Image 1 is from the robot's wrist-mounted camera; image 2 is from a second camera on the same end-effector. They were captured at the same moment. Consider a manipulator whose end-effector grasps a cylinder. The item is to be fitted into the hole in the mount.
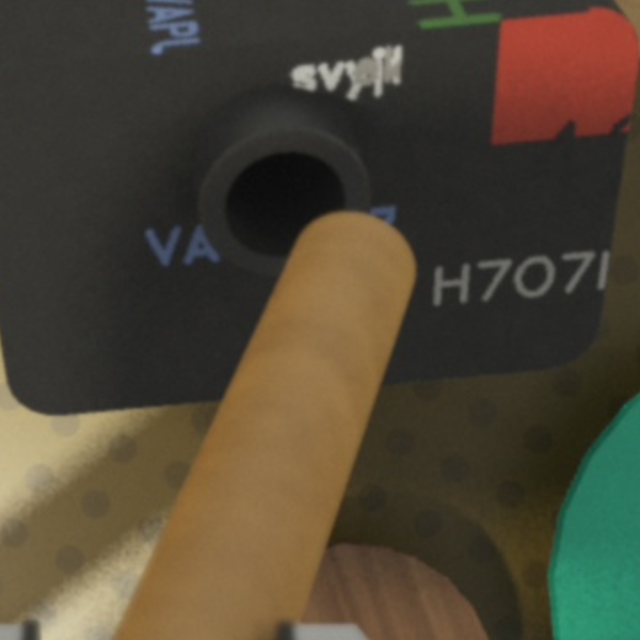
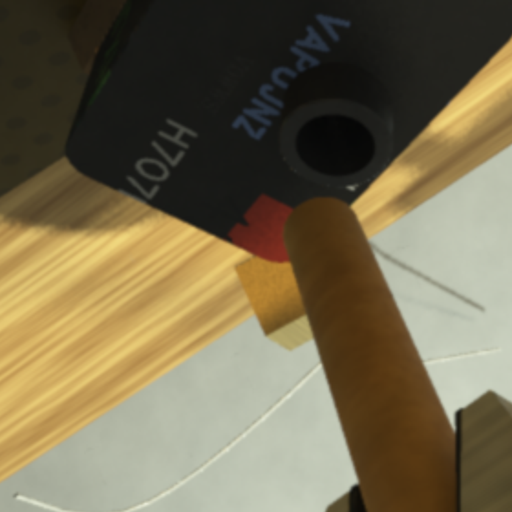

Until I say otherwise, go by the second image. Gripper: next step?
Swing the cylinder's rear end 13° left and 17° away from the camera, pivoting on its tip. Shift the cylinder 1 mm right and 6 mm toward the camera. Then guide it straight in.
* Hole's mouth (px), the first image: (284, 205)
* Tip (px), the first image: (353, 266)
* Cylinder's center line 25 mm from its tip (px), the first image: (301, 396)
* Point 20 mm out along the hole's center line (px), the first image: (308, 300)
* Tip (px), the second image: (321, 232)
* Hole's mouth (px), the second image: (335, 146)
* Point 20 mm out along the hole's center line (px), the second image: (330, 223)
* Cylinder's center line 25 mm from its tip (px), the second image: (350, 309)
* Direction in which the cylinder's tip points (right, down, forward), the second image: [-0.27, -0.55, 0.79]
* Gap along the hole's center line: 17 mm
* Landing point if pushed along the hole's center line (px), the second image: (326, 168)
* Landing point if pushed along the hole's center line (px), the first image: (330, 189)
